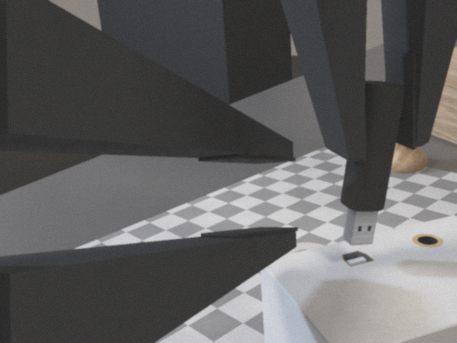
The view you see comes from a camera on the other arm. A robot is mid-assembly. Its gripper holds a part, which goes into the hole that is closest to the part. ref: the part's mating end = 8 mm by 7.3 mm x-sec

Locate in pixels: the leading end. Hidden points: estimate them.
(355, 240)

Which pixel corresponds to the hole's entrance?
(356, 258)

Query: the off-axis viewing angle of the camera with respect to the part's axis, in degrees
68

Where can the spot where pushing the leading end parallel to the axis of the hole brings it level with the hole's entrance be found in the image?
(355, 262)

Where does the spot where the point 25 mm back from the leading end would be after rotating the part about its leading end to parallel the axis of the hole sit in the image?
(356, 167)

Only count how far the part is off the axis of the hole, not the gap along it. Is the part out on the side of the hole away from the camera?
No

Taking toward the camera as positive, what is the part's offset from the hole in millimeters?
3.2 mm

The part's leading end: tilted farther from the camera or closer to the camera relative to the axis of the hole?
closer

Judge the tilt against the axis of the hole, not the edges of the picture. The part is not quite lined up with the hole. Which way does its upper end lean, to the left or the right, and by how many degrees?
To the right, 9°

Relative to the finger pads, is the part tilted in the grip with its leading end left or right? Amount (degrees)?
12° left
